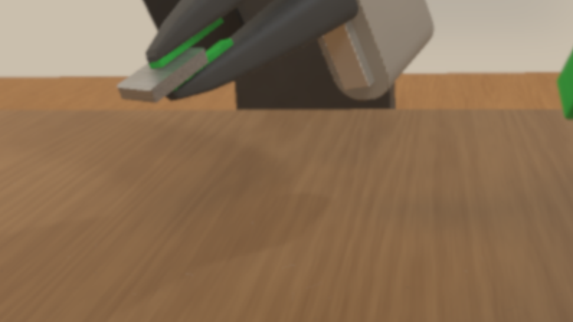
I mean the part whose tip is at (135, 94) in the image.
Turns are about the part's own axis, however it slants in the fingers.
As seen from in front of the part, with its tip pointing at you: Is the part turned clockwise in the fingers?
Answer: yes
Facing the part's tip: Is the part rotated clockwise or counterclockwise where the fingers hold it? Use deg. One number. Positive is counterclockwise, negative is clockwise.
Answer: -13
